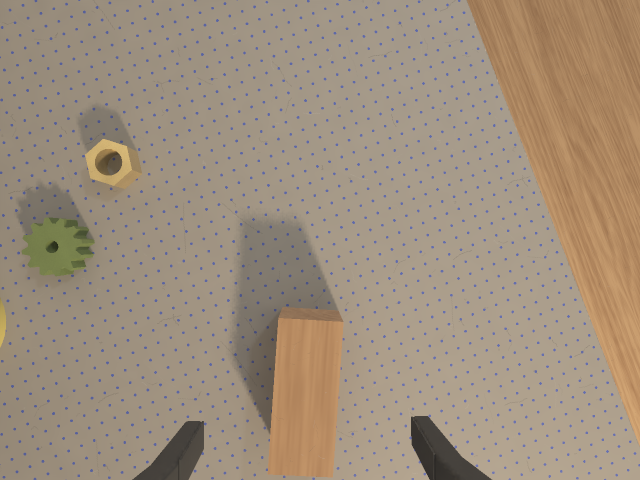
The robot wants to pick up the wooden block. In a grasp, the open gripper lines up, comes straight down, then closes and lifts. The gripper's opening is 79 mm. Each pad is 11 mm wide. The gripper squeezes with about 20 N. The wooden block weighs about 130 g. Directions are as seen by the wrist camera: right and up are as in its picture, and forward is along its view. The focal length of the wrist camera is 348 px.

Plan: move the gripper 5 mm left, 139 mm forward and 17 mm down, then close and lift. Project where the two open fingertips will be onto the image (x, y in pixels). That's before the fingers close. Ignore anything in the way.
(257, 356) and (358, 354)

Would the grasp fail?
No.

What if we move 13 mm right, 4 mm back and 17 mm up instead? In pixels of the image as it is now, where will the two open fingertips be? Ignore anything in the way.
(235, 394) and (447, 389)

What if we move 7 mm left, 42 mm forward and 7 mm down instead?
(218, 401) and (376, 398)

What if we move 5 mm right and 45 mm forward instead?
(242, 385) and (397, 382)

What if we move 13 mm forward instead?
(214, 418) and (403, 413)

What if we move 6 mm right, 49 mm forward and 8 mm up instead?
(247, 365) and (398, 363)

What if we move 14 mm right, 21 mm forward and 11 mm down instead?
(250, 434) and (429, 430)

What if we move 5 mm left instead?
(189, 434) and (397, 430)

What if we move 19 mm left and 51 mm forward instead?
(199, 380) and (350, 377)
